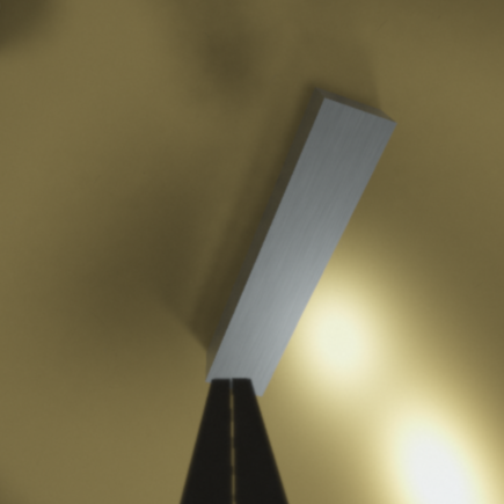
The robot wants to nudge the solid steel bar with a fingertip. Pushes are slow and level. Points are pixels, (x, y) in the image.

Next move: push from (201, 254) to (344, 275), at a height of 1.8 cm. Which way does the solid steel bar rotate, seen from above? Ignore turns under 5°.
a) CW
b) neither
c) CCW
c
